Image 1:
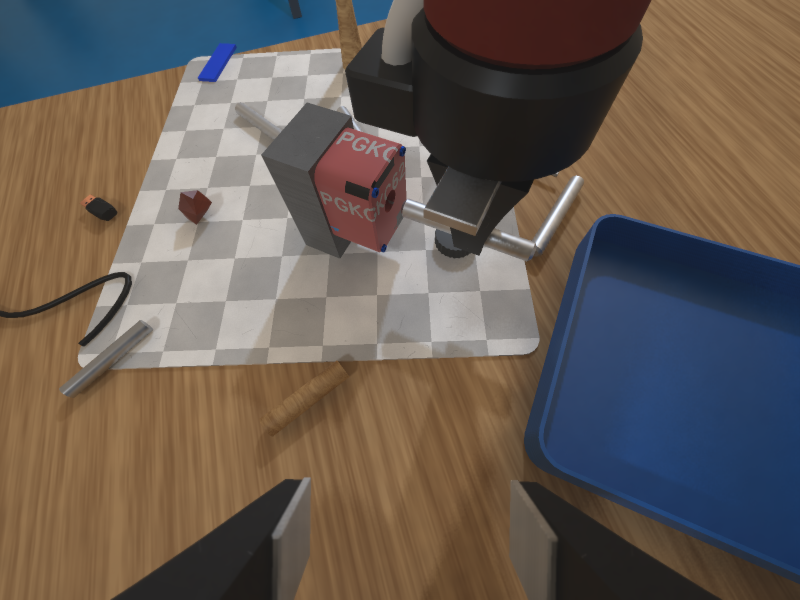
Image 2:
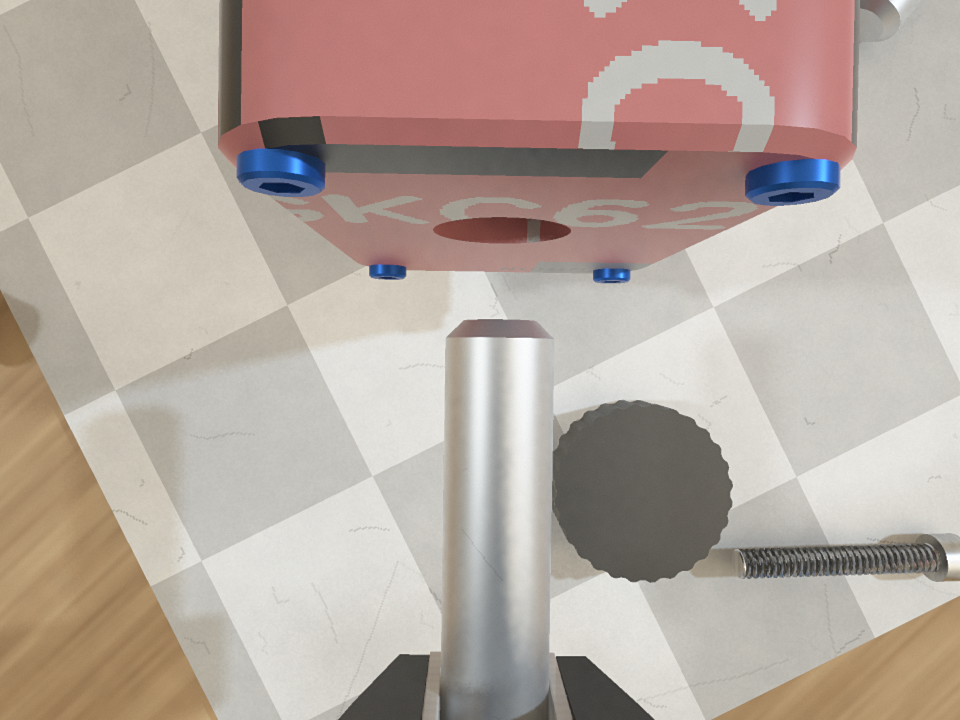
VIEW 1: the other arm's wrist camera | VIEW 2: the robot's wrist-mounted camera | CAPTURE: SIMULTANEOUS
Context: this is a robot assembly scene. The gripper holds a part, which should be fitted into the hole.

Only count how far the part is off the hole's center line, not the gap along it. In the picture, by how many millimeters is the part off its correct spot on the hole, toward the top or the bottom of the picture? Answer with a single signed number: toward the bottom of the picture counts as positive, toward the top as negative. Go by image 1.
+0.6 mm
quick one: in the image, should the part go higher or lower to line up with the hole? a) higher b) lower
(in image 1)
a
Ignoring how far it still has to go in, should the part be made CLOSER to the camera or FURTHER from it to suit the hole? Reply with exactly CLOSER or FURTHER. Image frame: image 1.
CLOSER
